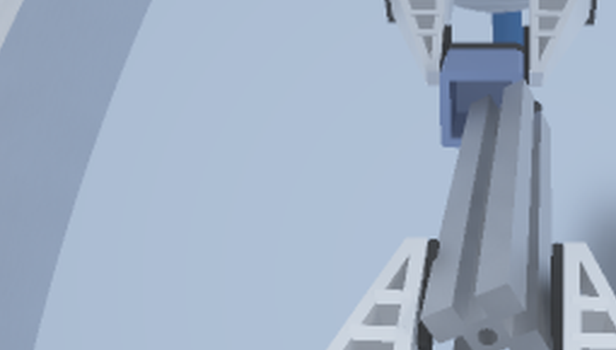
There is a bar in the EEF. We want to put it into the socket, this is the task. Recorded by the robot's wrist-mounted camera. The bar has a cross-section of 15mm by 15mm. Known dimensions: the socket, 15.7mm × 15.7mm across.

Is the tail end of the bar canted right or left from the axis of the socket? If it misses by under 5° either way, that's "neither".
neither
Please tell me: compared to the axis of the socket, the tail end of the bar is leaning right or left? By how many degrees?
Left, 1°
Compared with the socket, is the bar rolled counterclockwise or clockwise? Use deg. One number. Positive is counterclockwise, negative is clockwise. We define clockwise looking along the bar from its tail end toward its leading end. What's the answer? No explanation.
28
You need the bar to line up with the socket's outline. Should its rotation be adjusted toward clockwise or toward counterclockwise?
It should be adjusted toward clockwise.
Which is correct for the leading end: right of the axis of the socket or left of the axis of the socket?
Right
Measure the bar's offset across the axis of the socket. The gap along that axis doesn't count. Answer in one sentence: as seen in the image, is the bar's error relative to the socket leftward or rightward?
Its error is rightward.
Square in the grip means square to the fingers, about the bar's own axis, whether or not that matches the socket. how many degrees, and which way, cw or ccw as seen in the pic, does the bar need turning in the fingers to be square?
28° cw
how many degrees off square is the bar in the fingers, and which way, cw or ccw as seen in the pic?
28° ccw
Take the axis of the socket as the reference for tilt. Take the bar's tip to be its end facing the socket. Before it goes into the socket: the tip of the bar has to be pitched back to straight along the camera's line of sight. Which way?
Away from the lens
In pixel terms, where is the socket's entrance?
(480, 110)
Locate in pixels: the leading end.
(510, 115)
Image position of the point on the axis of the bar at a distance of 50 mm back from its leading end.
(500, 211)
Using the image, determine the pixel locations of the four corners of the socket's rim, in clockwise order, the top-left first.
(449, 80), (512, 81), (511, 139), (450, 138)
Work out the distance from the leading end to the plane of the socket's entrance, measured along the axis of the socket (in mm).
2 mm
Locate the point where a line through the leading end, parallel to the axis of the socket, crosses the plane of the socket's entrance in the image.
(511, 112)
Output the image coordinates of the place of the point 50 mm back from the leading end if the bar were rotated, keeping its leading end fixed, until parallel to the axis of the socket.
(507, 203)
